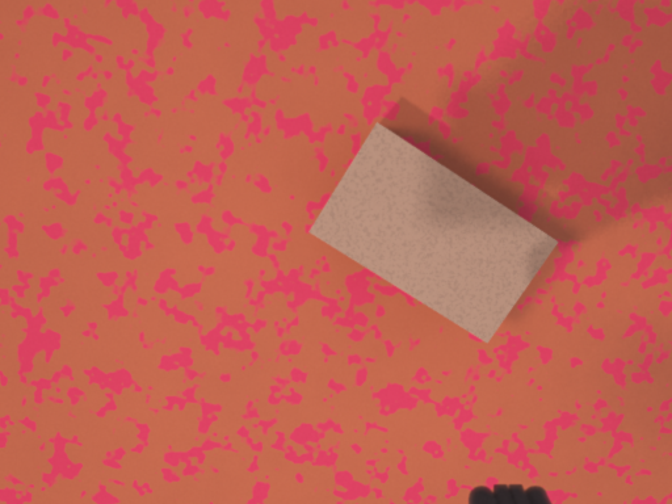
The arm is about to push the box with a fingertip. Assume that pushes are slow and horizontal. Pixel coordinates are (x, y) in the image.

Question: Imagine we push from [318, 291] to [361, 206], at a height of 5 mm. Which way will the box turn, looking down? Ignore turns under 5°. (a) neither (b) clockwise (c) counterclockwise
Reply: b
